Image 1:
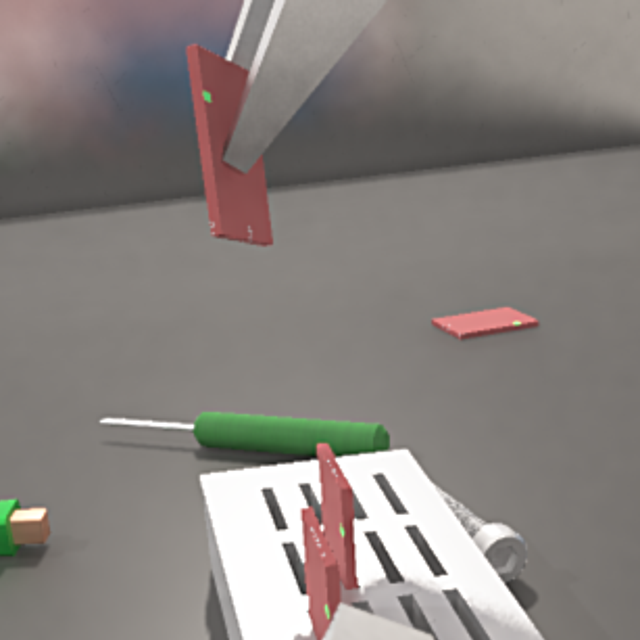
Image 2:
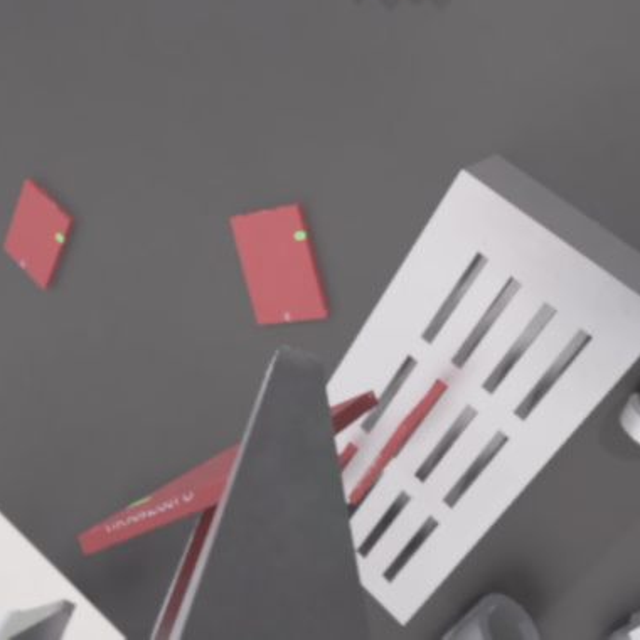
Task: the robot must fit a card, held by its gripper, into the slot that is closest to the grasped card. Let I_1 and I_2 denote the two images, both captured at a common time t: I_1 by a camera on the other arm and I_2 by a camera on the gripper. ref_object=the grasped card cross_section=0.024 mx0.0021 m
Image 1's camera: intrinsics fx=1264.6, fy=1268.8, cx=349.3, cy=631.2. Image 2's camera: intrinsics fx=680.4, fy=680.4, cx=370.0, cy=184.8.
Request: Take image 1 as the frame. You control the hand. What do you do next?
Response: Swing the card's back end 2° right and 18° towards the camera, pivoting on its leading end. Turn it 29° counterclockwise, as seen from its back end. Shift the card 1 mm right and 2 mm away from the camera. Then slide it straight in.
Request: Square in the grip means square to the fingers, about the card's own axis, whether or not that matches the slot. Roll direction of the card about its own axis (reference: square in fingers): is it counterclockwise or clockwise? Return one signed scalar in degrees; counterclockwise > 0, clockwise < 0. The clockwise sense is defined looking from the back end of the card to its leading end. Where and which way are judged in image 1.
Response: -29
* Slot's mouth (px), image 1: (274, 508)
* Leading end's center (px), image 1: (243, 241)
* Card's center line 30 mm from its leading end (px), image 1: (221, 71)
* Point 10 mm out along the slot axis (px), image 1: (270, 462)
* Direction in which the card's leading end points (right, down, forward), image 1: [0.12, 0.98, 0.18]
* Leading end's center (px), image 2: (303, 425)
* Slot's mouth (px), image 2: (453, 299)
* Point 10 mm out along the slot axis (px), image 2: (435, 316)
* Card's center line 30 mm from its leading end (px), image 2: (184, 502)
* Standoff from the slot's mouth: 54 mm
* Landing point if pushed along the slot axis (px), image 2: (445, 301)
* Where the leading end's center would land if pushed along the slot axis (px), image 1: (269, 512)
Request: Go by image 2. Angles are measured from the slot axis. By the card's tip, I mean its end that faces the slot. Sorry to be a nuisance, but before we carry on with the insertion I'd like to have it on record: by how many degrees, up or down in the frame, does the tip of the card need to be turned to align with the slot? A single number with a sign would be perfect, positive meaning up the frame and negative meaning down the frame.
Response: +15°
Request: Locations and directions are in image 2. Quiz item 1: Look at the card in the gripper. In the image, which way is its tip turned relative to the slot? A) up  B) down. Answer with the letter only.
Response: B
